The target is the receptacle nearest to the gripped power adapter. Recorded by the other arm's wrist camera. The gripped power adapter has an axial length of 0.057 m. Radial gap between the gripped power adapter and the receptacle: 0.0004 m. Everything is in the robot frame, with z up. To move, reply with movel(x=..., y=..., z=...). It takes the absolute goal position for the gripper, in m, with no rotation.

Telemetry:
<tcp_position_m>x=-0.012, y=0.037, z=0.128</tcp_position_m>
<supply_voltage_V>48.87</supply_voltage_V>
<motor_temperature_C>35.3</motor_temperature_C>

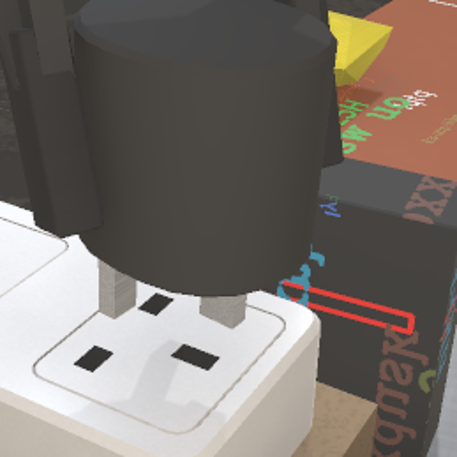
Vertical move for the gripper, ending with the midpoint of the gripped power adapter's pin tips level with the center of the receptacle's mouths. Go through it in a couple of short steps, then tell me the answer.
Now at x=-0.012, y=0.037, z=0.128
Move by x=0.000, y=0.000, z=-0.011
x: -0.012 + 0.000 = -0.012
y: 0.037 + 0.000 = 0.037
z: 0.128 - 0.011 = 0.117
Answer: movel(x=-0.012, y=0.037, z=0.117)
